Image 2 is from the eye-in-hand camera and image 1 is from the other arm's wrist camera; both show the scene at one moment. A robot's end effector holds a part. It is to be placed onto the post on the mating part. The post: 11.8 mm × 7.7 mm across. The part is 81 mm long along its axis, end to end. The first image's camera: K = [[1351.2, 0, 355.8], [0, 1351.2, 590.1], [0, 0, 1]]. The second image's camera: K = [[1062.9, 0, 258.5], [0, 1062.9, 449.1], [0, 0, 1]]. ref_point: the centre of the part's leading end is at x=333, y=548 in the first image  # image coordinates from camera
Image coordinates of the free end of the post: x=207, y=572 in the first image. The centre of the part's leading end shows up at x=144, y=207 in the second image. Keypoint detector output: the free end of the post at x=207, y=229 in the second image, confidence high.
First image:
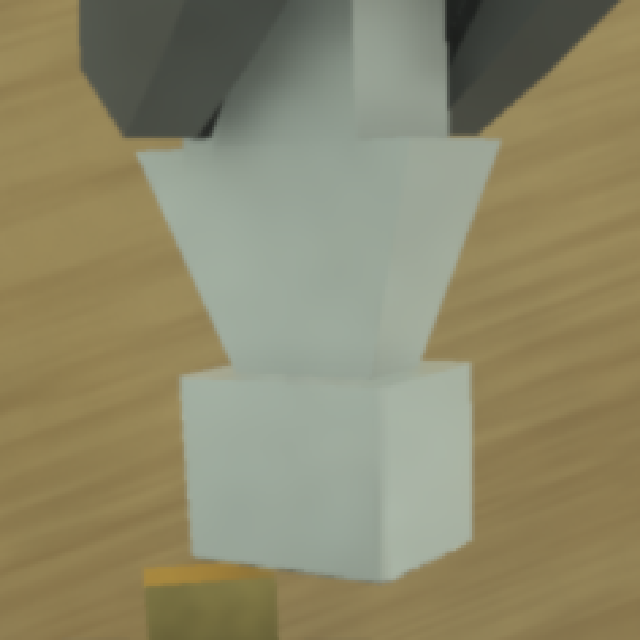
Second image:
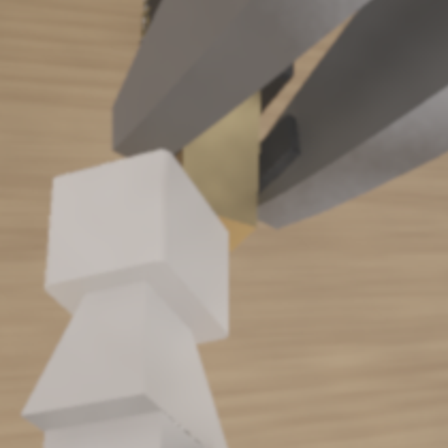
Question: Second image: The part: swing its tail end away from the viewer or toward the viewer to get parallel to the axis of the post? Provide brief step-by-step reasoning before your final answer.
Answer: Leading end at x=144, y=207
30 mm back along its center line: x=136, y=410
If it were straight, that would be at x=130, y=415
The difference has a component of 4.3 px toward the viewer
At about 2.94 px/mm, that's 4.3 / 2.94 = 1.5 mm
Its tail end leans asin(1.5 / 30) = 3° that way, so its leading end points away from the viewer
Final answer: Away
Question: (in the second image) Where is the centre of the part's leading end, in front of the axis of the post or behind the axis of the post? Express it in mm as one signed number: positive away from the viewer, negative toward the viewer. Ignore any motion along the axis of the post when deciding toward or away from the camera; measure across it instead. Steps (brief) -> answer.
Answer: The second image: leading end at x=144, y=207, post at x=207, y=229
The first image: leading end at x=333, y=548, post at x=207, y=572
Let g be the gap along the axis, d the offset away from the second image's camera, and s the offset to the right in the second image
s ≈ -8.8 mm
In the second image it looks -2.4 mm out along the axis: 0.85 g + 0.52 d + 0.02 s = -2.4
In the first image it looks 11.4 mm across the axis (right is positive): -0.42 d - 0.91 s = 11.4
Solving: g = 2.3 mm, d = -8.1 mm
Final answer: -8.1
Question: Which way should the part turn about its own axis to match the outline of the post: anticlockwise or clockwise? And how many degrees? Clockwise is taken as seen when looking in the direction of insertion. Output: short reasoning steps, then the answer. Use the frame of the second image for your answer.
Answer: Across its leading end, its midline runs from x=89, y=220 to x=201, y=193
Matched to the post, that would run from x=121, y=238 to x=169, y=172
So it's rolled about 41° clockwise
Final answer: 41 deg anticlockwise
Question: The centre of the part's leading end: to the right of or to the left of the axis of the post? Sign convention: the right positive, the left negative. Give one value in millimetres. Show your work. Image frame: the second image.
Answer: Leading end at x=144, y=207, post at x=207, y=229
Gap along the axis ≈ 2.3 mm
Pushed straight on, it lands at x=145, y=192
Its miss has a component of 63.8 px to the left
Scale that way ≈ 7.23 px/mm
Offset = 63.8 / 7.23 = 8.8 mm
Final answer: -8.8
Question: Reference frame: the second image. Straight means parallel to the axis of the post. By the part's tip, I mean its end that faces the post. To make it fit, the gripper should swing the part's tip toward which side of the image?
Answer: Right
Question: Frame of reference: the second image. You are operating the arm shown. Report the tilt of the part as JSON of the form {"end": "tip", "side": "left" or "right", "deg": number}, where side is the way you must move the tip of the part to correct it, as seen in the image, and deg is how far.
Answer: {"end": "tip", "side": "right", "deg": 2}
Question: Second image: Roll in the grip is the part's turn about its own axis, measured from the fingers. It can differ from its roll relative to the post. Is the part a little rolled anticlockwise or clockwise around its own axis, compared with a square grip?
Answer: Anticlockwise
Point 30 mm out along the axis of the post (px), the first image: x=187, y=238
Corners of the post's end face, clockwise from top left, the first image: x=142, y=568, x=266, y=559, x=275, y=577, x=144, y=586
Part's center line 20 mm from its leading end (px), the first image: x=324, y=325
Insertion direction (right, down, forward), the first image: [0.03, 0.97, 0.23]
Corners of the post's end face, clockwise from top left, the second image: x=180, y=204, x=256, y=227, x=232, y=251, x=158, y=230
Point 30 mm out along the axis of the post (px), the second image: x=198, y=425
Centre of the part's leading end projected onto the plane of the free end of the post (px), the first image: x=334, y=573
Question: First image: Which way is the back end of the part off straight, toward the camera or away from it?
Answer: Toward the camera, by 3°.
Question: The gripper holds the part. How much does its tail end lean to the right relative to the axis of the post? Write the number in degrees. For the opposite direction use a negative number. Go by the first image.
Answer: 0
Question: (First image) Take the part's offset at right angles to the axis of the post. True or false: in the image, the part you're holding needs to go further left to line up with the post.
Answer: True
